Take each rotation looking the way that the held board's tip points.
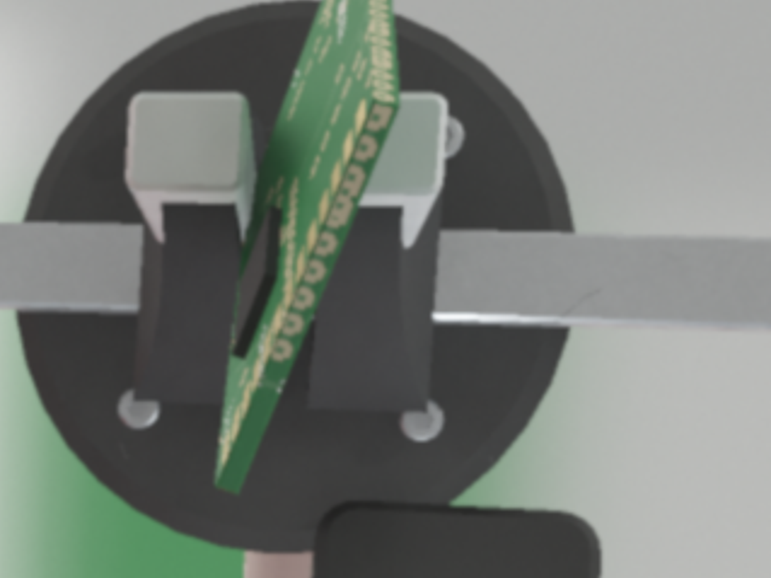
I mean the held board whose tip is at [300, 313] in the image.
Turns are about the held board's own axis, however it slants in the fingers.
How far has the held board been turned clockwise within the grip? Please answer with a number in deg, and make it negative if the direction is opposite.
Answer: -17.2
